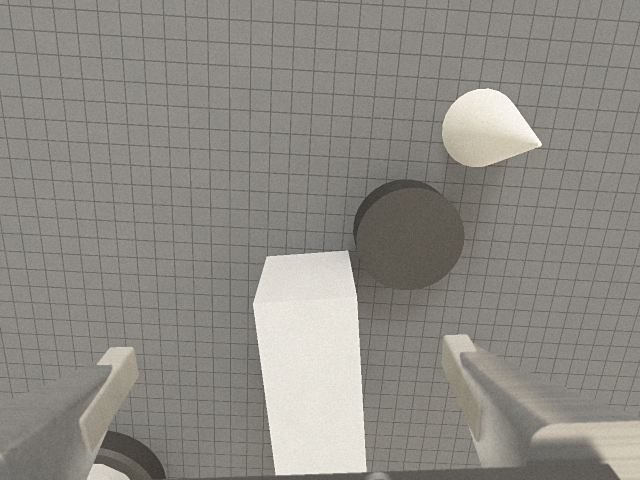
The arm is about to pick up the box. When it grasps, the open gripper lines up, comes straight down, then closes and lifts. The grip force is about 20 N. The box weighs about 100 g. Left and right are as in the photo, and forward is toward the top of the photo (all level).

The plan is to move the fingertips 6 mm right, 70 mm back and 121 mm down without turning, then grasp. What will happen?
It's held firmly, and lifts cleanly.
